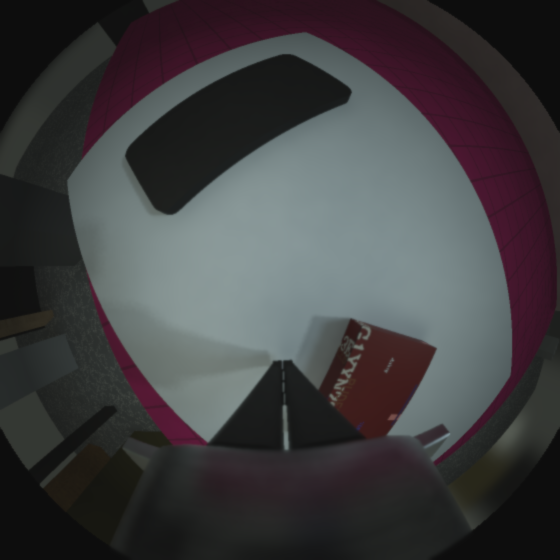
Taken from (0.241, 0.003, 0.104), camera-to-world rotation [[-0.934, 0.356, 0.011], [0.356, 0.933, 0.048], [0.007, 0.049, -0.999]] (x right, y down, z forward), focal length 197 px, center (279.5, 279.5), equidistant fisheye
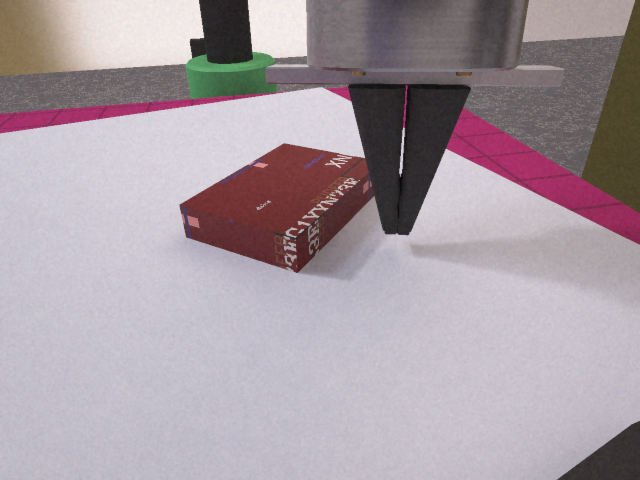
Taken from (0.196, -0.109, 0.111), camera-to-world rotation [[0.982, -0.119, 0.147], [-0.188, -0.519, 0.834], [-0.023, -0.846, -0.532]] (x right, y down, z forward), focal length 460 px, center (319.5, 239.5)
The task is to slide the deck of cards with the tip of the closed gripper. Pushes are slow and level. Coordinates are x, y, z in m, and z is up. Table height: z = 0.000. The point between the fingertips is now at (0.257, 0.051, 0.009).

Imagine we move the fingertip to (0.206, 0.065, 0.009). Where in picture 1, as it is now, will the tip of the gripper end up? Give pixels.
(376, 351)

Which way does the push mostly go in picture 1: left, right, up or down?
right

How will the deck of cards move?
It slides, and turns clockwise by about 30° (seen from above).
